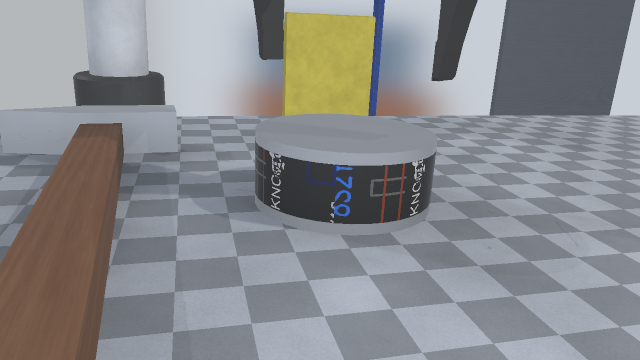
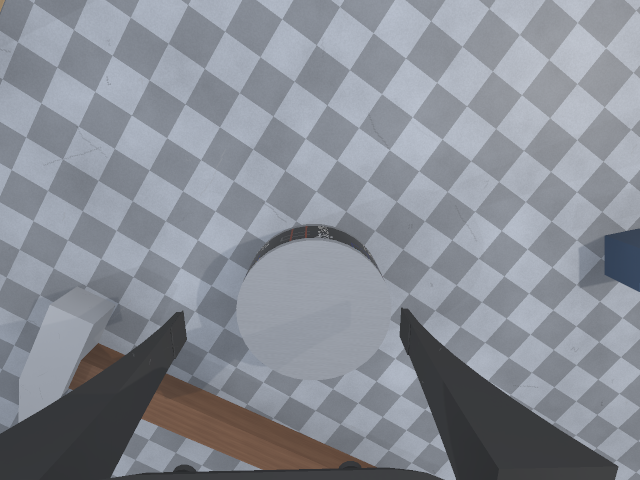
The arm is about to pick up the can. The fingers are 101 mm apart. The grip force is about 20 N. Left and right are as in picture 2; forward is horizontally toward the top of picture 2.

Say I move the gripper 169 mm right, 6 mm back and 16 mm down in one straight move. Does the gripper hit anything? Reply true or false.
false

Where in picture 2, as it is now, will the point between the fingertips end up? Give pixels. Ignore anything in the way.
[616, 314]

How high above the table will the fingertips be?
46 mm
